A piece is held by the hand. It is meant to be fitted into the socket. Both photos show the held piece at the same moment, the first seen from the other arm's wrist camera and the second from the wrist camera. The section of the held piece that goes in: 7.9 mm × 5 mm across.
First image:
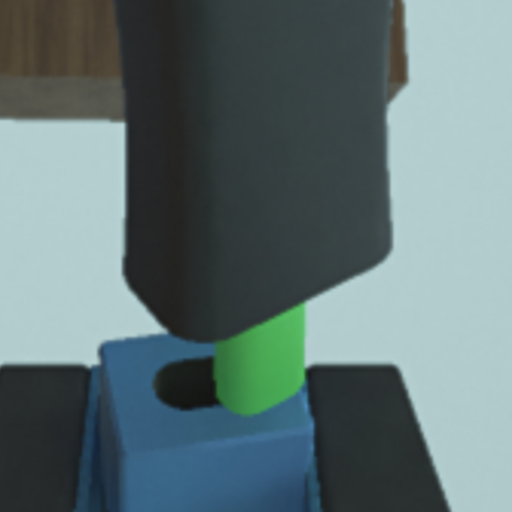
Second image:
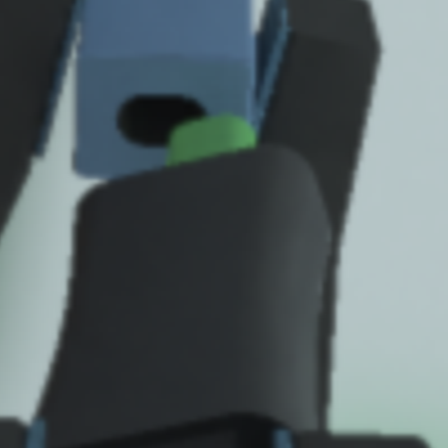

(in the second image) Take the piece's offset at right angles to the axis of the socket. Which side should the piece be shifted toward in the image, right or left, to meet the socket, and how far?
Left, 4.6 mm

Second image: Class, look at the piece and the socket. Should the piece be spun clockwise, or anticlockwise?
clockwise

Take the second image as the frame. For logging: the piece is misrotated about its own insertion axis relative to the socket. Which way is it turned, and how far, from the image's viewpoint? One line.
counterclockwise 20.0 degrees

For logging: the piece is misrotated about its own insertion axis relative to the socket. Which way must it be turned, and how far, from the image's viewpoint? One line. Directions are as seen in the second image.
clockwise 20.0 degrees

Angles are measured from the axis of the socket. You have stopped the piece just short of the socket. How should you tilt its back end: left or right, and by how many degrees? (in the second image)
Right, 3.4°

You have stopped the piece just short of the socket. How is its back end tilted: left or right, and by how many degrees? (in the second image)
Left, 3.4°

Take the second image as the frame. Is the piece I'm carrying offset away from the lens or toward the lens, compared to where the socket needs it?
It's offset away from the lens.

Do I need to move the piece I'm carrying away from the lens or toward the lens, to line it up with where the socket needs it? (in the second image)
I need to move it toward the lens.

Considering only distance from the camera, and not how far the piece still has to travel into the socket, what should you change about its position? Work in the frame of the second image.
Move it closer to the camera
